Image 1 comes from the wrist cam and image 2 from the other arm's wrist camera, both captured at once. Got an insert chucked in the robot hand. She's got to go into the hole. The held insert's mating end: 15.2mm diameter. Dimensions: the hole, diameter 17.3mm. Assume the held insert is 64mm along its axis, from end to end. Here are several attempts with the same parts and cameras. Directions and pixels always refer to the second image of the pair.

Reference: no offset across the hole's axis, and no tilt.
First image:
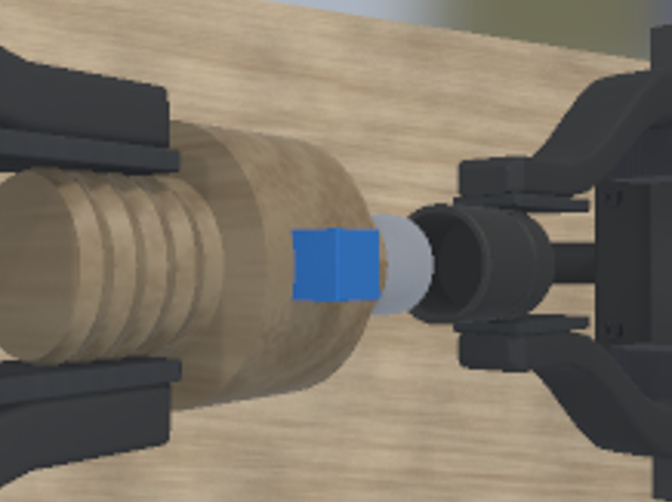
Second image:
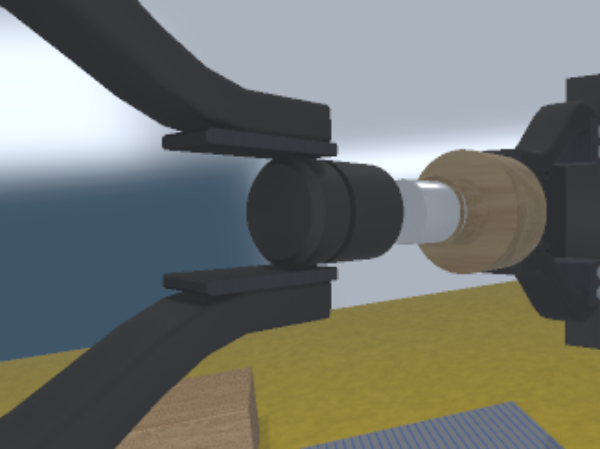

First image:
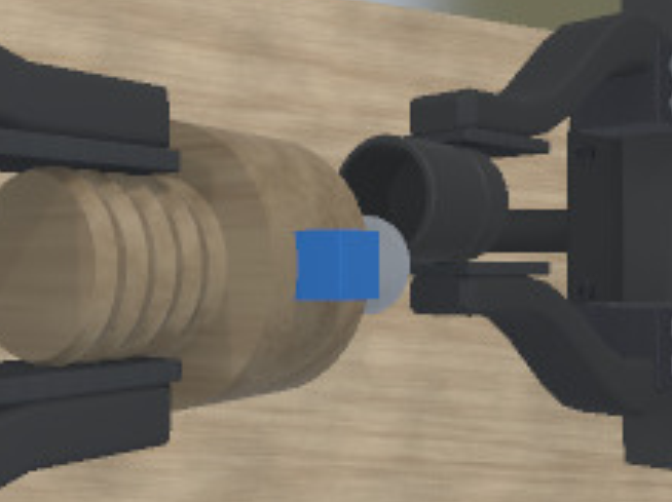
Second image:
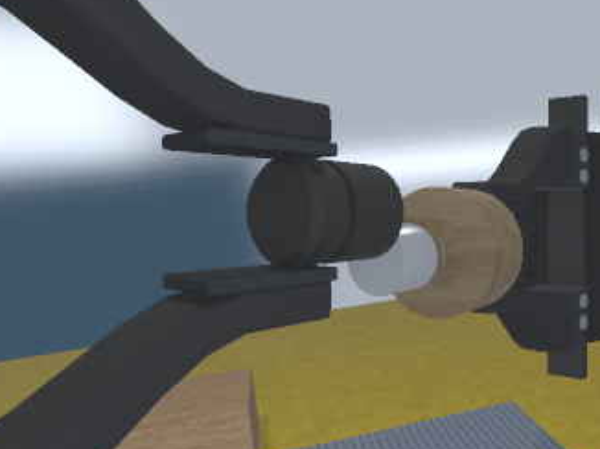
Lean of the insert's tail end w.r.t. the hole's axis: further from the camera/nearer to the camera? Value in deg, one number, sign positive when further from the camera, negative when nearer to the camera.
5
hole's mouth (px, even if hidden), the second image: [367, 211]
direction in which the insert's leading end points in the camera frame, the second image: [-0.46, 0.01, -0.89]

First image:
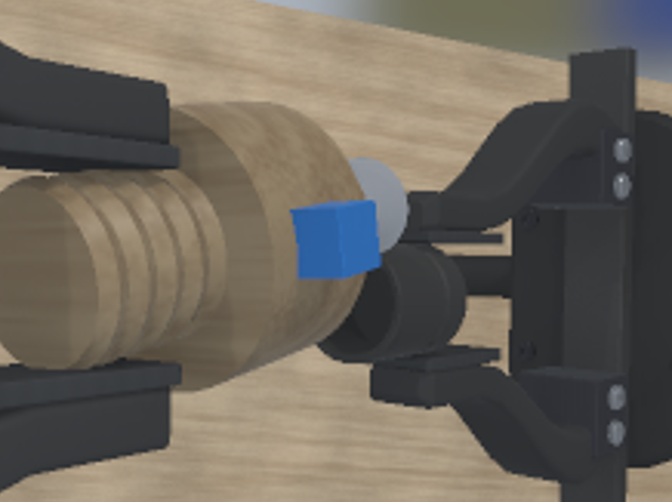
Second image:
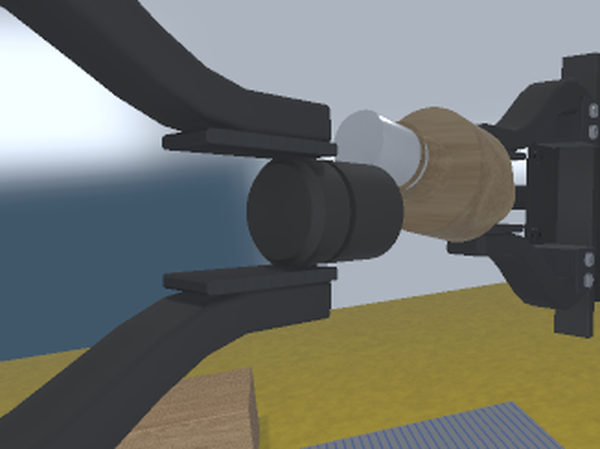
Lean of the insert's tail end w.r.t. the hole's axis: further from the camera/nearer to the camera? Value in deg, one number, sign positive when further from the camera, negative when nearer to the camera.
0
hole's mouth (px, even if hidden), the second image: [367, 211]
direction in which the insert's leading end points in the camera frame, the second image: [-0.52, -0.15, -0.84]

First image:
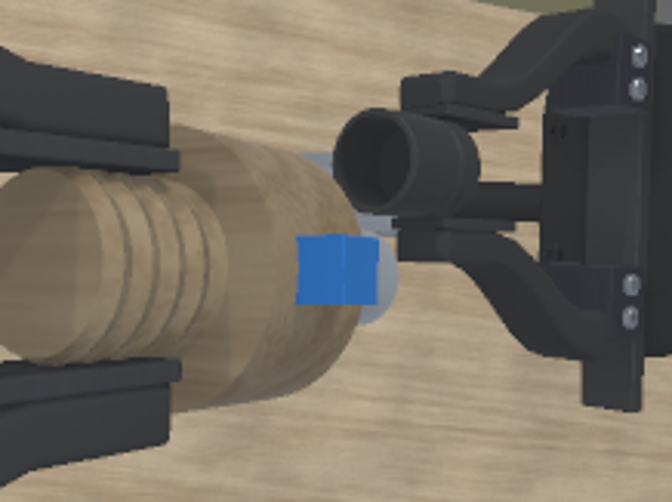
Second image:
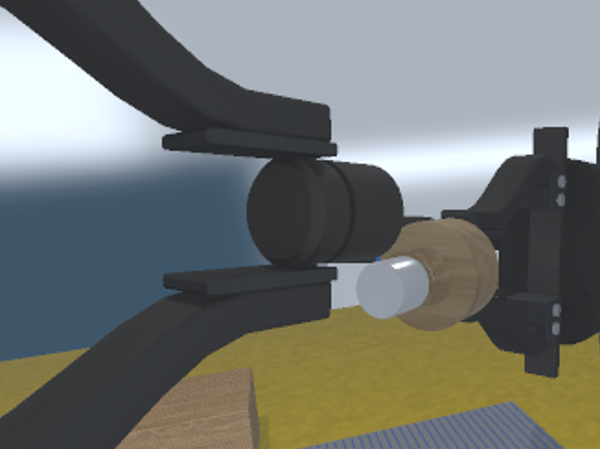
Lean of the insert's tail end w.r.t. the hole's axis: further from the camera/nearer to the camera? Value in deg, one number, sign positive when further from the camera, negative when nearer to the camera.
7
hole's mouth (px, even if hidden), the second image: [367, 211]
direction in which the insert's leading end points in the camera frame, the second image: [-0.43, 0.05, -0.90]
